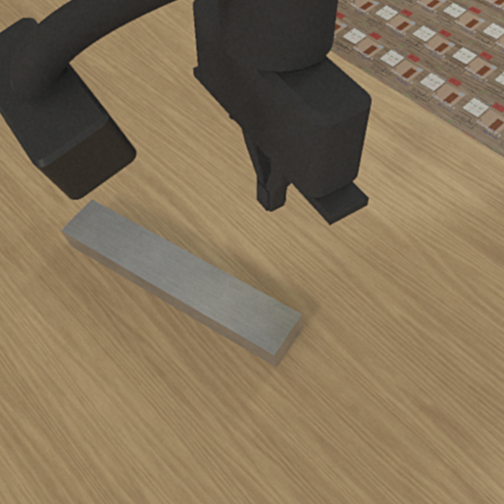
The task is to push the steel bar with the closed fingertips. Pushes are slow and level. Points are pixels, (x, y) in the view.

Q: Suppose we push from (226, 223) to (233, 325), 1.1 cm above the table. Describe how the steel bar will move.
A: It slides, and turns clockwise by about 15° (seen from above).
